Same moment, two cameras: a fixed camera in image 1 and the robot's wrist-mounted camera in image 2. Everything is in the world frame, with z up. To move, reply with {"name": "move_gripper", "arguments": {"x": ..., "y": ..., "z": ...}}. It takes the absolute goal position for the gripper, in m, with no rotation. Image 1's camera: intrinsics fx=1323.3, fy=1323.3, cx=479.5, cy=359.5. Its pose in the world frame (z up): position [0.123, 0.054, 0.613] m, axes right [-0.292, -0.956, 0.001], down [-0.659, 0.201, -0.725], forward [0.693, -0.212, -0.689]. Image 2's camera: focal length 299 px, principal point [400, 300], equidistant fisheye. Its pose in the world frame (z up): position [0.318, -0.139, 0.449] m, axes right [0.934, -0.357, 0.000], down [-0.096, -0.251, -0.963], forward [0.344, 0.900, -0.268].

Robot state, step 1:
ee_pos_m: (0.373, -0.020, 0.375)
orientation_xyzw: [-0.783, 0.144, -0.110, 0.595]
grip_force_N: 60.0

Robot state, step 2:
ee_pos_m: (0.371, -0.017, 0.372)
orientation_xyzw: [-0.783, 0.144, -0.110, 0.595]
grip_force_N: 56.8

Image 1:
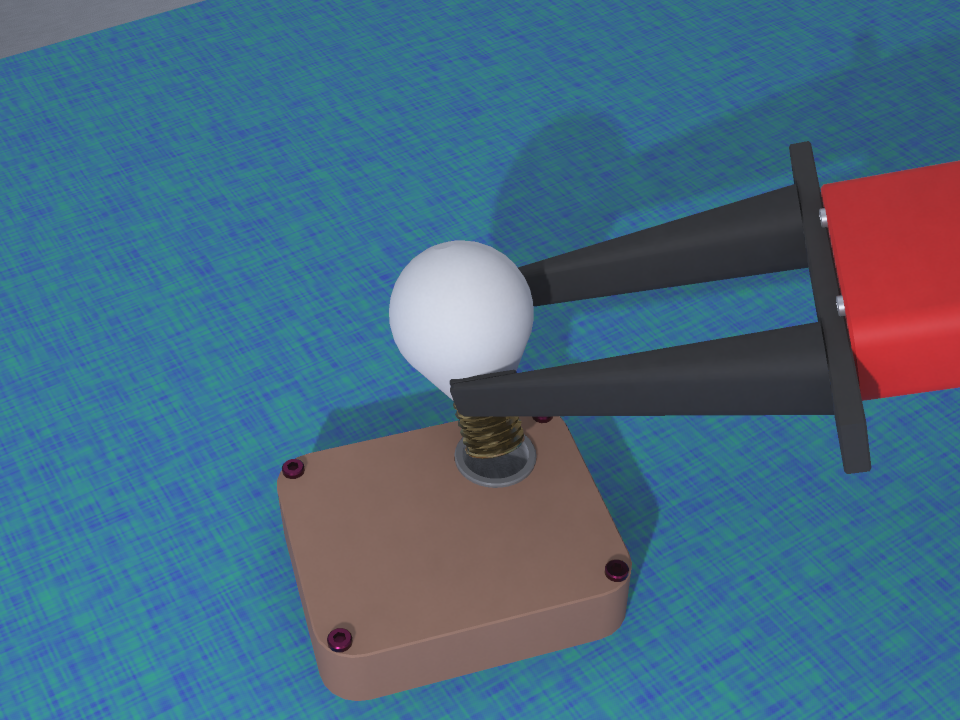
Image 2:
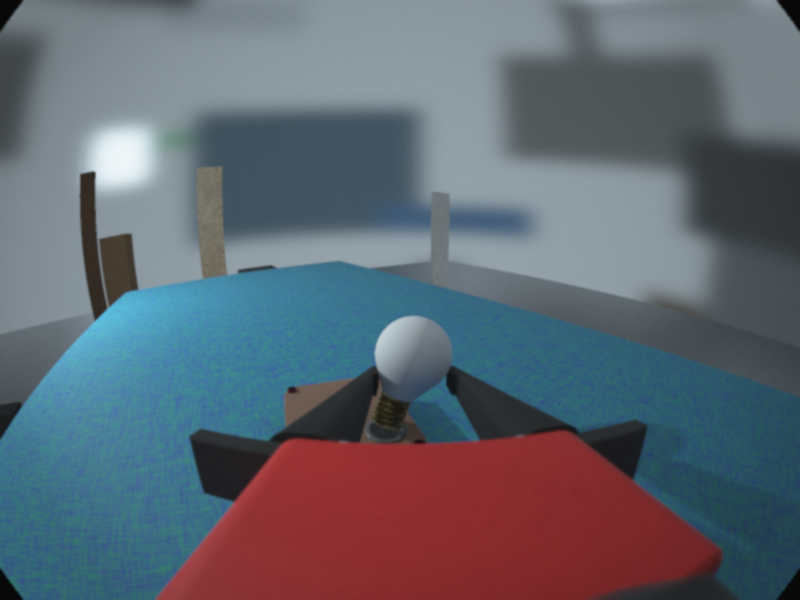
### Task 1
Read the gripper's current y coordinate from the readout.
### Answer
-0.017 m

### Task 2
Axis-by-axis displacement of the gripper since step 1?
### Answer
(-0.002, 0.003, -0.003)
